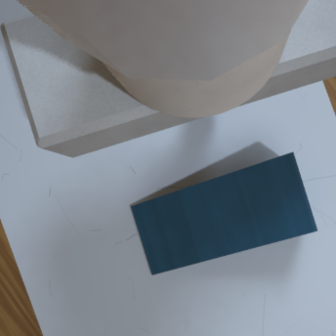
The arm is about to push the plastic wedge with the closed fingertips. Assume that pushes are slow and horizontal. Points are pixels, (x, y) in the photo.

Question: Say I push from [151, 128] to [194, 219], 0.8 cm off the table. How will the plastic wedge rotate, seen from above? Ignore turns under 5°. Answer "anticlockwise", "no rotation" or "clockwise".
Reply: anticlockwise
